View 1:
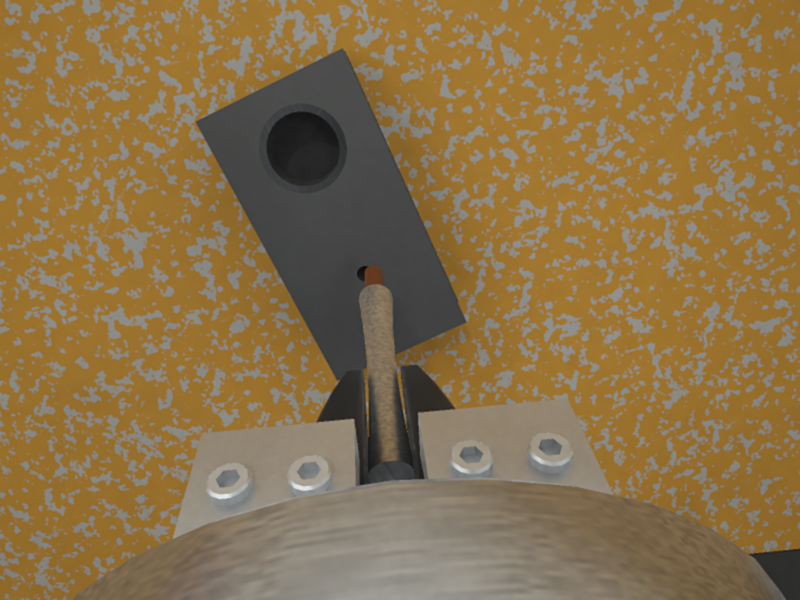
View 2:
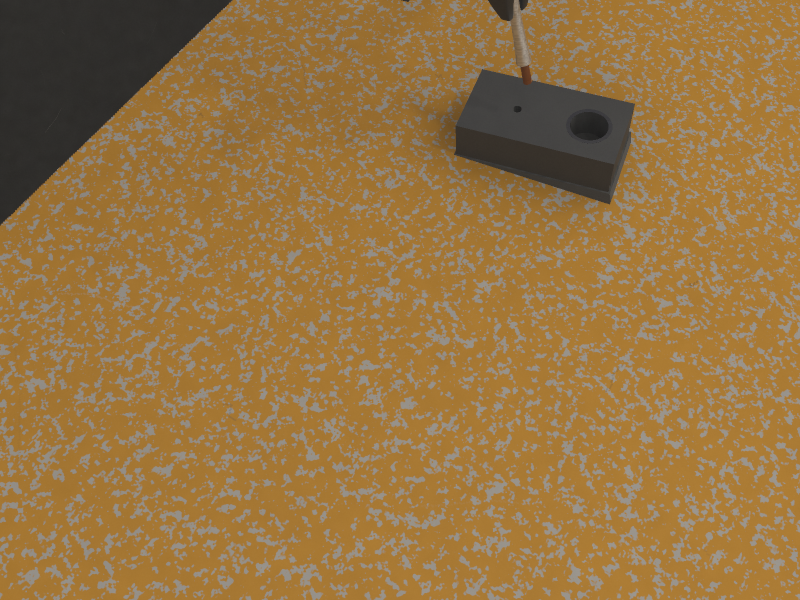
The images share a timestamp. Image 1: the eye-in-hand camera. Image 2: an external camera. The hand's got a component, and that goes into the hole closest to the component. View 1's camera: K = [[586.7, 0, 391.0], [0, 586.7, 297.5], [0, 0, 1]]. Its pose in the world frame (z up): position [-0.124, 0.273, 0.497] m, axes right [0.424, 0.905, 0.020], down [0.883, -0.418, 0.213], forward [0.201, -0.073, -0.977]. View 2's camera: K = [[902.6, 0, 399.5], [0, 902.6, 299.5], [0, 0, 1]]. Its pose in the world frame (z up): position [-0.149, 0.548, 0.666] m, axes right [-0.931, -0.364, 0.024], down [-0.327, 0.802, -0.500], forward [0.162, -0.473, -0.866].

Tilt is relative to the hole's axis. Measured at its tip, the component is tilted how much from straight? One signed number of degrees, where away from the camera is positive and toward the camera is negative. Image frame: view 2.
-9°

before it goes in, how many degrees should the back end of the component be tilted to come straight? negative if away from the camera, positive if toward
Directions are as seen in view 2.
+9°

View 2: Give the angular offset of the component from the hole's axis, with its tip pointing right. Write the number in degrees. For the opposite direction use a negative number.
12

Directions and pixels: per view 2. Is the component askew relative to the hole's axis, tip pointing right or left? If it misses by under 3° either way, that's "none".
Right

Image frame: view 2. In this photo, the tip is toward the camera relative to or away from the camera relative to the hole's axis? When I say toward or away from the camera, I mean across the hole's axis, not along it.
Toward
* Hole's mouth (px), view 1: [365, 273]
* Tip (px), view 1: [373, 272]
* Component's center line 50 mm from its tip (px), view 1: [388, 444]
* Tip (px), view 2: [527, 82]
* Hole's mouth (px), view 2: [517, 109]
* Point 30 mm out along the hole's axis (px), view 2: [520, 60]
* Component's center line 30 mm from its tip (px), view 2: [516, 22]
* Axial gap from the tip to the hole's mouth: 22.1 mm
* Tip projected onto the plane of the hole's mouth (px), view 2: [524, 117]
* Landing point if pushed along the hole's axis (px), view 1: [370, 250]

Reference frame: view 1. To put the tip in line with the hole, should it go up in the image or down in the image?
Down

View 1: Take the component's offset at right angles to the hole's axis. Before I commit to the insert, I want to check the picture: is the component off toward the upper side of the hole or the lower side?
It's off toward the upper side in the picture.
